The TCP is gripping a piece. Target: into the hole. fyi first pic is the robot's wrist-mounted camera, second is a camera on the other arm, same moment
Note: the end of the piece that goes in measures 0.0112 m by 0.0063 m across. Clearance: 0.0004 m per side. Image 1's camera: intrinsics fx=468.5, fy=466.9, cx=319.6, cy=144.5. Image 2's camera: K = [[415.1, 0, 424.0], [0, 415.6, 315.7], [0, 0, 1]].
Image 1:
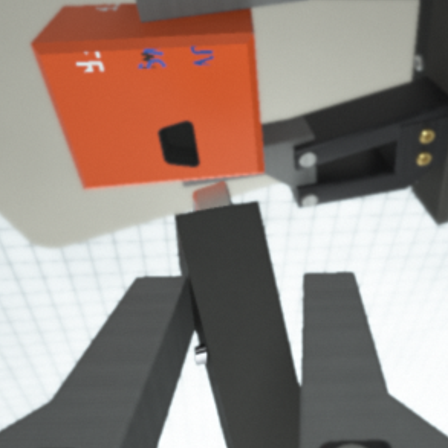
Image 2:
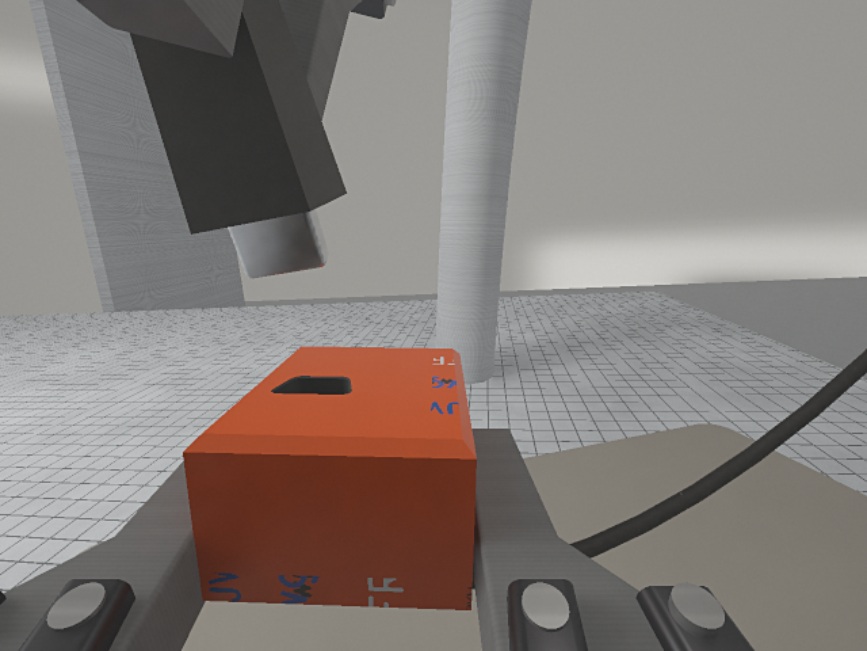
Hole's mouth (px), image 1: (178, 145)
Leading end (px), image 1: (209, 202)
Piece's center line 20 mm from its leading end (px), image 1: (232, 298)
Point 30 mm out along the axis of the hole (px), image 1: (163, 247)
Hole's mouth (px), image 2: (316, 384)
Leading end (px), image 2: (294, 266)
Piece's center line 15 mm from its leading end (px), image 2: (255, 148)
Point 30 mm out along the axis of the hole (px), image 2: (305, 191)
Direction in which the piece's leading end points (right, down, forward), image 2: [0.20, 0.90, 0.38]
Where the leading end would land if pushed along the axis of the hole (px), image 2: (302, 403)
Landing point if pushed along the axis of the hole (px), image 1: (212, 142)
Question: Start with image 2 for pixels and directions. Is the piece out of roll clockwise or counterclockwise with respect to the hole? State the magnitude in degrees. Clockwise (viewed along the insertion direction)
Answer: 6° clockwise
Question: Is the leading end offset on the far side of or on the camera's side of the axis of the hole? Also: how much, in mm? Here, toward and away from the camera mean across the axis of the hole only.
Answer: 6.9 mm to the camera's side
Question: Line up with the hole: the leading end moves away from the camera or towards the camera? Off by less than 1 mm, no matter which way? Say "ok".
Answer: Away
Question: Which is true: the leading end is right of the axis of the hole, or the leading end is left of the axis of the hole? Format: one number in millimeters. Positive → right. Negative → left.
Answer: -2.2
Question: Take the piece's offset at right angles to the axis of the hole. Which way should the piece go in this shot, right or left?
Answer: It should go right.
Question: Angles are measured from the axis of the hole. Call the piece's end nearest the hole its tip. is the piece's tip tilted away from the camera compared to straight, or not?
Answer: yes
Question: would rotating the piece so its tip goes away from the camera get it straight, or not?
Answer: no
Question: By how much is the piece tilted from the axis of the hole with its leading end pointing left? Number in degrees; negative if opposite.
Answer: -14
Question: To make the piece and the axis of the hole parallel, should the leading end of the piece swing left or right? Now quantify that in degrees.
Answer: 14° left
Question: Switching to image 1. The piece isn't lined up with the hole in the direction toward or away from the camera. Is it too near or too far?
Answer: Too near
